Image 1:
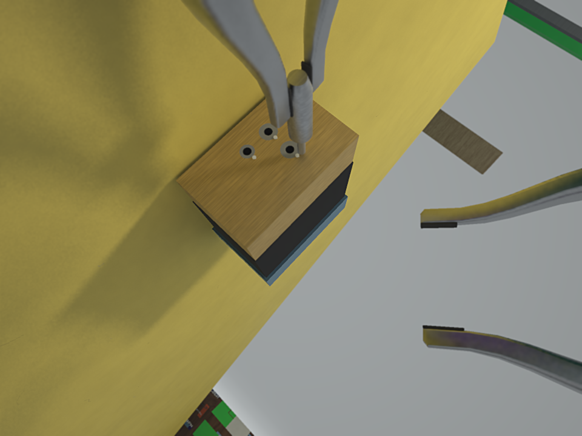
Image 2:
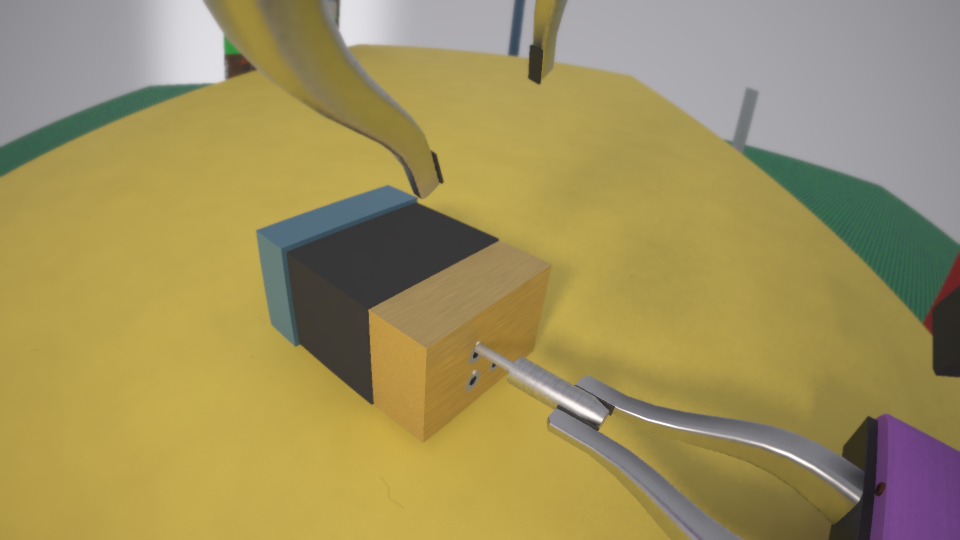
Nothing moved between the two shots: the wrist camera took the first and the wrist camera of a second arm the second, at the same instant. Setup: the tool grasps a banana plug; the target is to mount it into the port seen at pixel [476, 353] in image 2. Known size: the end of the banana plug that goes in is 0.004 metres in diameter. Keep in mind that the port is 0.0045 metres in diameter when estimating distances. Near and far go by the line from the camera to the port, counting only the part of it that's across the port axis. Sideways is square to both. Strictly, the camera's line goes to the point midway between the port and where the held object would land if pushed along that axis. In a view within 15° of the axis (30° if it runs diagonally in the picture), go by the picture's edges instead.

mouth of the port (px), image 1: (289, 149)
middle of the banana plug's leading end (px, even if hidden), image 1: (301, 151)
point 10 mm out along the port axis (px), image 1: (288, 139)
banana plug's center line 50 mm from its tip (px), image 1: (297, 86)
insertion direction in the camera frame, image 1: [0.04, 0.31, 0.95]
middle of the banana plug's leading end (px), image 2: (476, 347)
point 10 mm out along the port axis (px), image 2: (496, 365)
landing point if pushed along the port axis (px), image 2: (473, 345)
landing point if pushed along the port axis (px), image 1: (301, 153)
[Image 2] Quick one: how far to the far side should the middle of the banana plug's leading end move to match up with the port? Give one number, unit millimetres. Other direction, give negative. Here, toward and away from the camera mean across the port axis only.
+6
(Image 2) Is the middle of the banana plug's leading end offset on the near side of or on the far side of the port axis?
near side
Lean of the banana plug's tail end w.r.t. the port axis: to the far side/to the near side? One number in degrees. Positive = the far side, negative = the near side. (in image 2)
+1
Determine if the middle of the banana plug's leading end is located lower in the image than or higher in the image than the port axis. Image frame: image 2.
higher
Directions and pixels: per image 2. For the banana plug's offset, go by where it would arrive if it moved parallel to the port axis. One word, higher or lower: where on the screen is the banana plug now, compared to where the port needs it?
higher
